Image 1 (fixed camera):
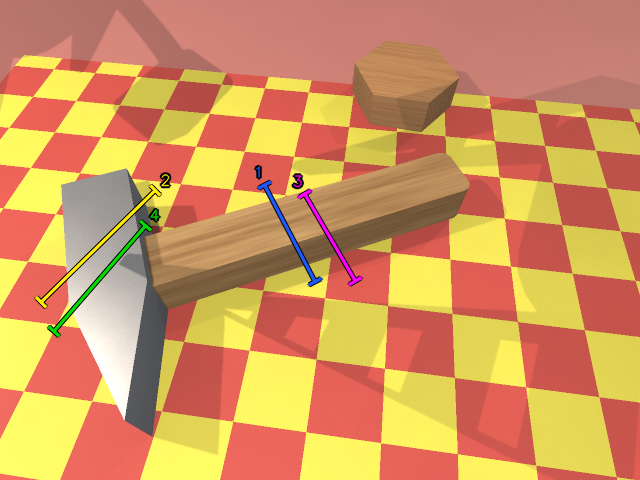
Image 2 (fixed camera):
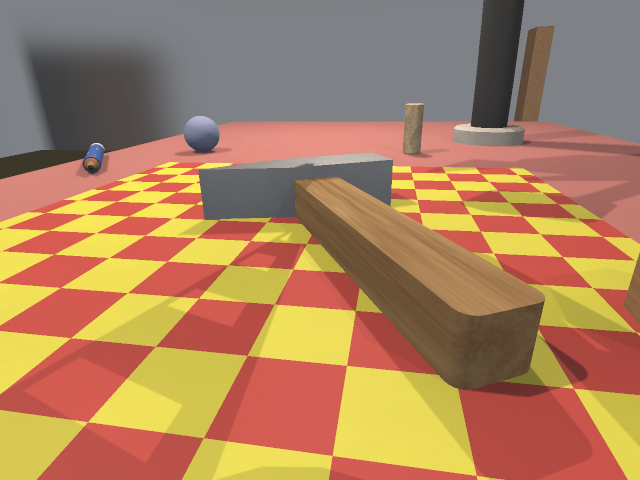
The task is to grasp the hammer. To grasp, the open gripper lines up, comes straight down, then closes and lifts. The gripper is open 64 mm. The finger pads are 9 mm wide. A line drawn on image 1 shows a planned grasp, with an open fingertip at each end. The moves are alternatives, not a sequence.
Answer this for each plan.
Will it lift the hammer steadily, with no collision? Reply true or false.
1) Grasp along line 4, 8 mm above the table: false
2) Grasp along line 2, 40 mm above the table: false
